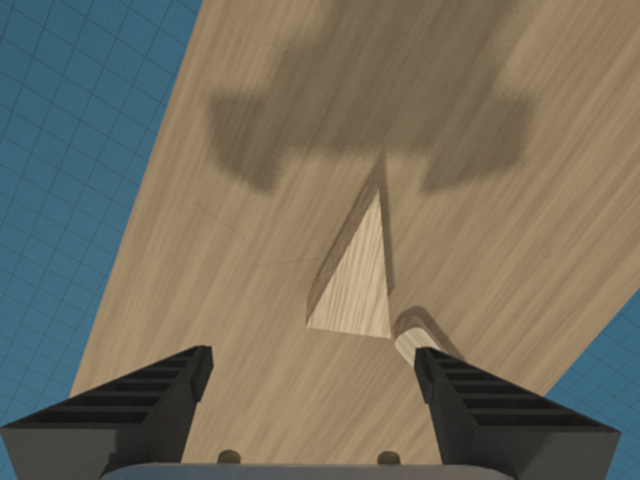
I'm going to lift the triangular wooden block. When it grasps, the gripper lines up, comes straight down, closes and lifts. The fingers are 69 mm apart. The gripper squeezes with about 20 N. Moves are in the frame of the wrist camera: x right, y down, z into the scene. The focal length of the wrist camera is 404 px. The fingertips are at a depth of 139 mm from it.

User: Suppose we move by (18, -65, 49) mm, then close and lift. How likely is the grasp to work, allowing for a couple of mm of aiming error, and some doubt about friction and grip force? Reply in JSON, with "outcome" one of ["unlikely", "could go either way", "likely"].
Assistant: {"outcome": "likely"}

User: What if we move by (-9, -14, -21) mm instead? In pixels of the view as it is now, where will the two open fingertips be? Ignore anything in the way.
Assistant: (162, 327) and (399, 328)

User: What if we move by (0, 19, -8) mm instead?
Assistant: (207, 419) and (419, 421)
